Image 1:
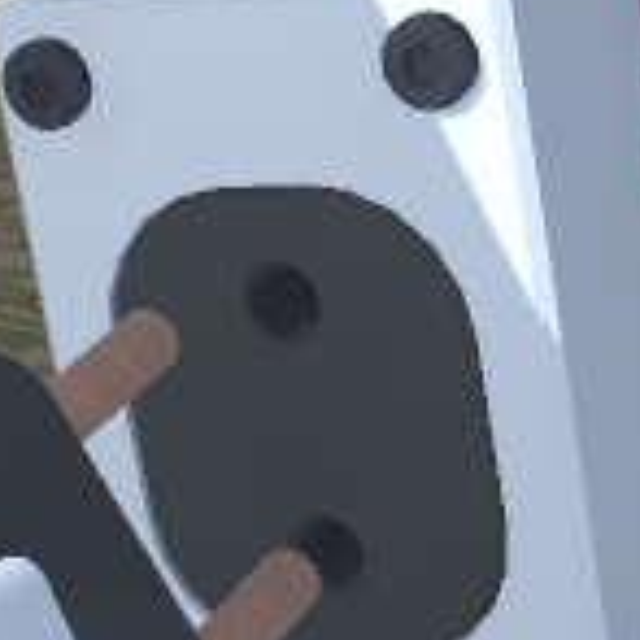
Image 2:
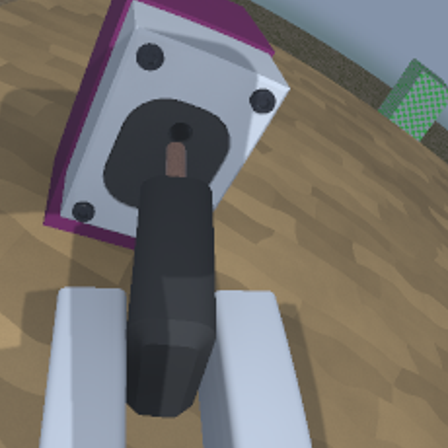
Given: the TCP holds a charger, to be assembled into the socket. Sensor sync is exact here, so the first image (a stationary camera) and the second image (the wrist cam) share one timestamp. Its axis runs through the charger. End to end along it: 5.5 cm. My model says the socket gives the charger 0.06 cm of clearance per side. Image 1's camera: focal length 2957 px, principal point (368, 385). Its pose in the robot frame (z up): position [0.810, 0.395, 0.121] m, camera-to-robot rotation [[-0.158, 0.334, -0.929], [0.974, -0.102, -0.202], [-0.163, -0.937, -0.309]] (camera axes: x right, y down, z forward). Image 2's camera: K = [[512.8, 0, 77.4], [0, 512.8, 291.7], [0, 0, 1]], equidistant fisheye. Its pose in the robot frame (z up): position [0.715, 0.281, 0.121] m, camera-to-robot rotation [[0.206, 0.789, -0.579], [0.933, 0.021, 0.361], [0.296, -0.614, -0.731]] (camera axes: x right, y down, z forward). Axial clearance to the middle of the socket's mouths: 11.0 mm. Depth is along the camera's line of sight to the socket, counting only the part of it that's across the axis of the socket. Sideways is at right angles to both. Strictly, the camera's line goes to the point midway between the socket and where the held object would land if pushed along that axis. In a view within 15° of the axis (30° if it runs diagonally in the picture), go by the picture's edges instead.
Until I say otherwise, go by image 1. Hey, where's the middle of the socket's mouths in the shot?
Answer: (304, 431)
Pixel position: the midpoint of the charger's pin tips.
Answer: (226, 455)
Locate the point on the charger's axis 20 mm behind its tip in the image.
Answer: (69, 607)
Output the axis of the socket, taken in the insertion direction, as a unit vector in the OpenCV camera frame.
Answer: [0.43, -0.35, 0.83]
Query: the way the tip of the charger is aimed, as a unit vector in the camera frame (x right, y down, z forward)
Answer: [0.45, -0.45, 0.77]
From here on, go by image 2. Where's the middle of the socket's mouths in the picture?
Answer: (165, 161)
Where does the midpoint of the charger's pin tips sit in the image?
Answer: (172, 178)
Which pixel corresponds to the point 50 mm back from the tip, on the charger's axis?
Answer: (164, 362)
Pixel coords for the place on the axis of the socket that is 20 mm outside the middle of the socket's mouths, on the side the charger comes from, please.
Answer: (171, 210)
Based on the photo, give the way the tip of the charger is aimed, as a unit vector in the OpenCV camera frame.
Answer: [0.14, -0.80, 0.58]
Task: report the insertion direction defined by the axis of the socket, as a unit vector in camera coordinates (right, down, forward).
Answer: [0.06, -0.75, 0.66]
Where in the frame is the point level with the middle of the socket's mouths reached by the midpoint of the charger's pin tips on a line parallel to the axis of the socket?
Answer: (169, 154)
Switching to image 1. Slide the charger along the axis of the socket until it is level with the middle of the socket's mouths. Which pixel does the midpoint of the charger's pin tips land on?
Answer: (298, 397)
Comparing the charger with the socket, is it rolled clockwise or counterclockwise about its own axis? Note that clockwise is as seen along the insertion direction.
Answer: counterclockwise
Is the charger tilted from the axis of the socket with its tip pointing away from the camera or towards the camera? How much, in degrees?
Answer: towards, 6°
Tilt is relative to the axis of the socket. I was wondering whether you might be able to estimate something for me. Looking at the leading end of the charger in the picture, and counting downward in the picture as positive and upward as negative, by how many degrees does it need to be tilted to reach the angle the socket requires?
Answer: +4°
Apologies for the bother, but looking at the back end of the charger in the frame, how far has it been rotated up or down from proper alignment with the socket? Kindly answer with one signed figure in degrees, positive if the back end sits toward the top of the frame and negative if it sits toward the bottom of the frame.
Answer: -4°
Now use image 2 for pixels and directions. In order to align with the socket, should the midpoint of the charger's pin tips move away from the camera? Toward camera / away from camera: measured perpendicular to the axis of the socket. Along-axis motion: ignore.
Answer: yes
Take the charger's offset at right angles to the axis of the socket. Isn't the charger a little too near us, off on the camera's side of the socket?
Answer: Yes
